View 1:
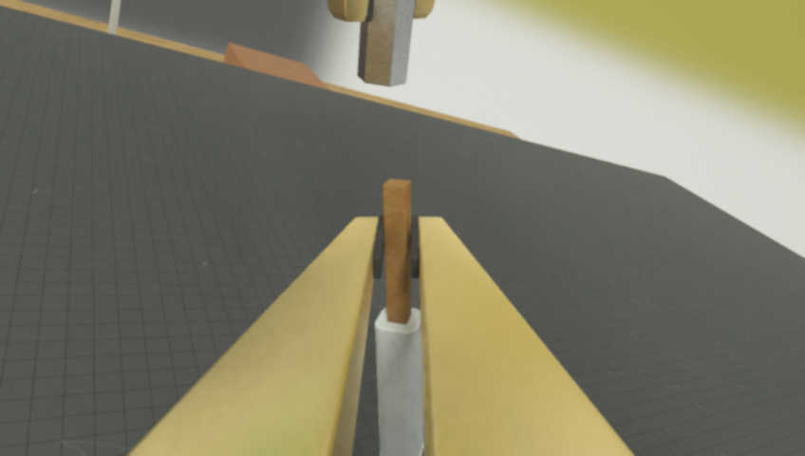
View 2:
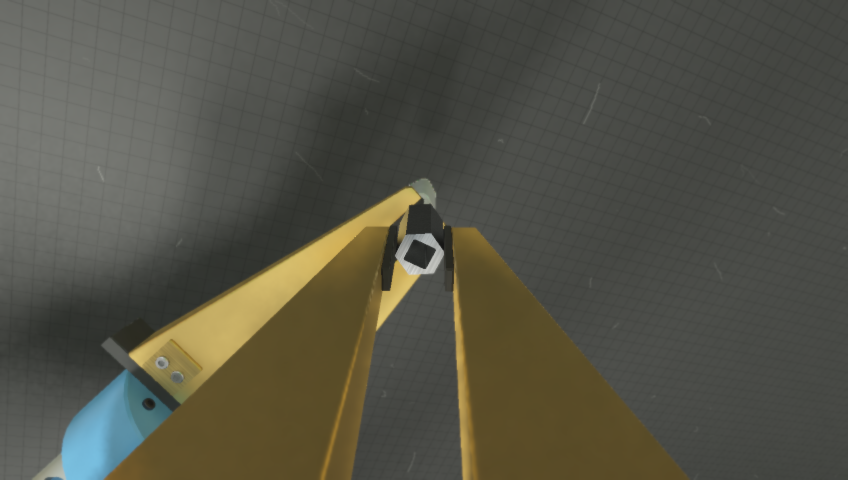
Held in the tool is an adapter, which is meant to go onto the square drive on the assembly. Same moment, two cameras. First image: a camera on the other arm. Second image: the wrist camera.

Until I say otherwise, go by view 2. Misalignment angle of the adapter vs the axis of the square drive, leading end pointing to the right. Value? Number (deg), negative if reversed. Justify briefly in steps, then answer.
Leading end at (421, 221)
20 mm back along its center line: (420, 246)
If it were straight, that would be at (419, 235)
The difference has a component of 0.5 px to the right
At about 3.63 px/mm, that's 0.5 / 3.63 = 0.1 mm
Its rear end leans asin(0.1 / 20) = 0° that way
Answer: 0
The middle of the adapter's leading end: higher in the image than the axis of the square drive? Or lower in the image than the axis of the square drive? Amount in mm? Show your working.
Leading end at (421, 221), square drive at (414, 230)
Gap along the axis ≈ 26.1 mm
Pushed straight on, it lands at (423, 208)
Its miss has a component of 22.3 px toward the top of the picture
Scale that way ≈ 2.74 px/mm
Offset = 22.3 / 2.74 = 8.1 mm
Answer: Higher, 8.1 mm
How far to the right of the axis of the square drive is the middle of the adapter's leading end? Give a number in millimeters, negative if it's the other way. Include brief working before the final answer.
Leading end at (421, 221), square drive at (414, 230)
Gap along the axis ≈ 26.1 mm
Pushed straight on, it lands at (423, 208)
Its miss has a component of 9.0 px to the right
Scale that way ≈ 2.78 px/mm
Offset = 9.0 / 2.78 = 3.2 mm
Answer: 3.2
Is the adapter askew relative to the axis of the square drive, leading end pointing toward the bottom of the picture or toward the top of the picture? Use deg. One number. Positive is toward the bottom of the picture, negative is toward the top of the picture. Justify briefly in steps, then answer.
Leading end at (421, 221)
20 mm back along its center line: (420, 246)
If it were straight, that would be at (419, 235)
The difference has a component of 10.8 px toward the bottom of the picture
At about 3.55 px/mm, that's 10.8 / 3.55 = 3.0 mm
Its rear end leans asin(3.0 / 20) = 9° that way, so its leading end points toward the top of the picture
Answer: -9
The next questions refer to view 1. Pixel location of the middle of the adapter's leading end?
(381, 80)
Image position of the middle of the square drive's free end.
(397, 183)
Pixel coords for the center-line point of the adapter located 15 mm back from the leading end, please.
(386, 20)
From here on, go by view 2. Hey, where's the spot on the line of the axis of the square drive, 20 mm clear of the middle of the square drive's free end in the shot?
(412, 242)
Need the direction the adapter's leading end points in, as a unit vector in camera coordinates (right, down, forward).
[0.01, -0.37, 0.93]
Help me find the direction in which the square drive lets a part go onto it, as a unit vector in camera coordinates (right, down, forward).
[0.02, -0.22, 0.98]
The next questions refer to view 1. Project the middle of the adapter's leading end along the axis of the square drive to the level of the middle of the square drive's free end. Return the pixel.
(384, 174)
